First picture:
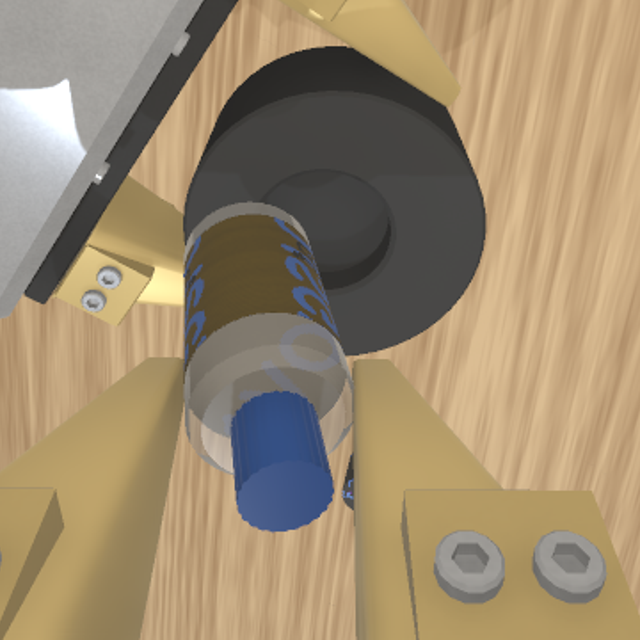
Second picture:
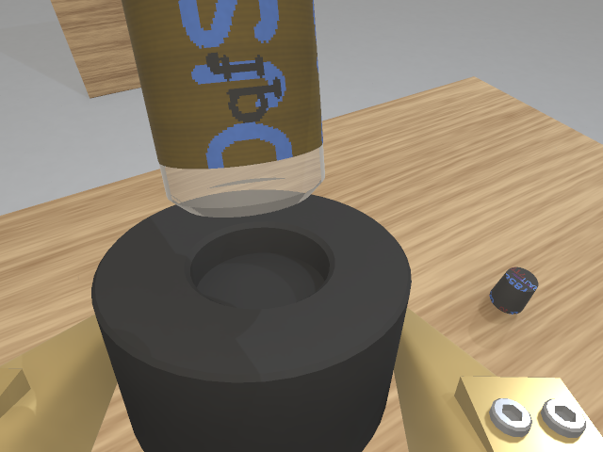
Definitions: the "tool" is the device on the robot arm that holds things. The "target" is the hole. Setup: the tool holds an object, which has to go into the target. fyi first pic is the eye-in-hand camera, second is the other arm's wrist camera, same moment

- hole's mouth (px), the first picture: (323, 235)
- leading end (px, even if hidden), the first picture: (247, 253)
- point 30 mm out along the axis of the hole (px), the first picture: (320, 315)
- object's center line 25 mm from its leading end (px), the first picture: (259, 332)
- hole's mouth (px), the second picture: (260, 258)
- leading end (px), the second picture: (249, 194)
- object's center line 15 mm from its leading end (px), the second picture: (233, 88)
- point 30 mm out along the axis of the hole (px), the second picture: (256, 119)
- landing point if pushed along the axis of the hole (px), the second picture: (254, 311)
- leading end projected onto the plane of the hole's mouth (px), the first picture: (258, 198)
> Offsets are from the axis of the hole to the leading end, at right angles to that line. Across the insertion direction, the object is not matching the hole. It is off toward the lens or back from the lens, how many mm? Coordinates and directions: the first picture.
Toward the lens, 7.3 mm.
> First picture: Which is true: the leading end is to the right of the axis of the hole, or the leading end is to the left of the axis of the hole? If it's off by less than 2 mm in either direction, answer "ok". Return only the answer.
left
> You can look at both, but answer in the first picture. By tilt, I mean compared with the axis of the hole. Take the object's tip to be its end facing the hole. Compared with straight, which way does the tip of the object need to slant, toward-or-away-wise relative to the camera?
Toward the camera
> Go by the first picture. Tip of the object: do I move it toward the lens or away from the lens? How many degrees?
Toward the lens, 2°
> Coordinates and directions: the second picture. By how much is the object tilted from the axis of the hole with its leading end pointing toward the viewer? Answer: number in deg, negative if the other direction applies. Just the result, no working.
9
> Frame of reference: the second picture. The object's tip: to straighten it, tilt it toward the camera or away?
Away, by 9°.
